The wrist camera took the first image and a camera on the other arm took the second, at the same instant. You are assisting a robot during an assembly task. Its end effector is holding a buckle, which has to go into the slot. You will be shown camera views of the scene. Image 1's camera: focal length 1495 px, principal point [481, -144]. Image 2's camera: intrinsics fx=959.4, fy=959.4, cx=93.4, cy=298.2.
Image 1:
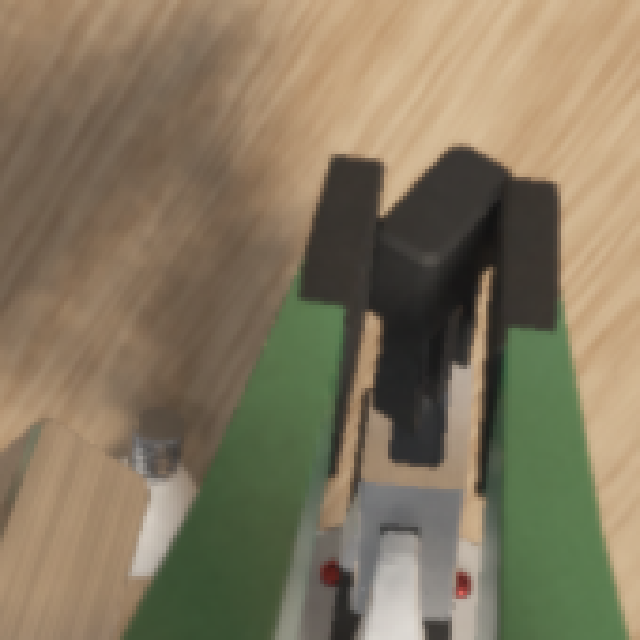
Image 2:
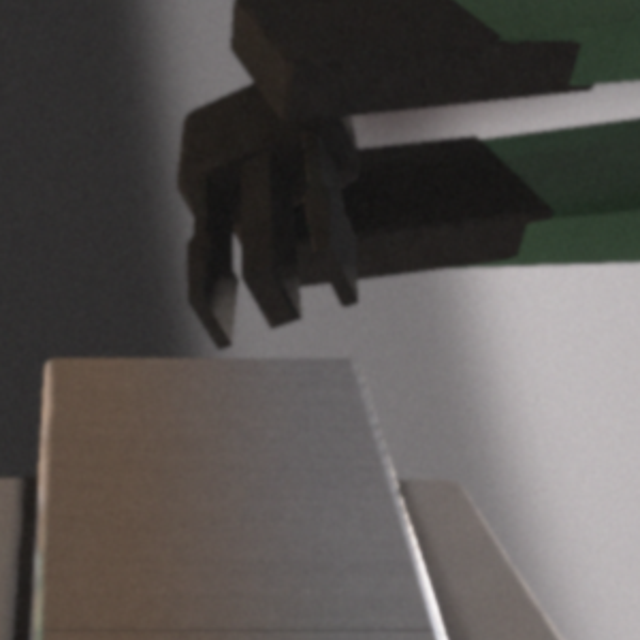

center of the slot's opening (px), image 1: [419, 417]
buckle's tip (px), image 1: [422, 385]
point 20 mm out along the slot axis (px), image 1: [428, 323]
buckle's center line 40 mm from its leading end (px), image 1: [446, 197]
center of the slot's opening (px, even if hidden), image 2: [196, 427]
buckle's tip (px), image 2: [271, 301]
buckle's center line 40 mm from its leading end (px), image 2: [264, 114]
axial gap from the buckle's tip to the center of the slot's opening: 17 mm
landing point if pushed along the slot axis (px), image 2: [300, 425]
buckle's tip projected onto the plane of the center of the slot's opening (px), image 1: [414, 464]
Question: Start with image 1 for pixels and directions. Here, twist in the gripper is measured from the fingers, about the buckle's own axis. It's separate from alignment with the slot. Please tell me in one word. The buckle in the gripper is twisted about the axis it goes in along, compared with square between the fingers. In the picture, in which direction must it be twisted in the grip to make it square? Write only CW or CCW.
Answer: CCW
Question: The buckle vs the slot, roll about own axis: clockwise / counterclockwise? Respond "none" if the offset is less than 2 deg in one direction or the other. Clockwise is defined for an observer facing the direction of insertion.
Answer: clockwise
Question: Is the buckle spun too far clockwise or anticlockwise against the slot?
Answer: clockwise
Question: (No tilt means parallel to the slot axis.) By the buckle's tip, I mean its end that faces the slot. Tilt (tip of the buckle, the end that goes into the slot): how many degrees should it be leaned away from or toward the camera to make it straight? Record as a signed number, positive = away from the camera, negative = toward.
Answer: -7°
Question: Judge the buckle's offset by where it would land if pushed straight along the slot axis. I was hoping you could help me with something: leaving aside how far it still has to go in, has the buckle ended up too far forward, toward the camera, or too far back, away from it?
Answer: forward
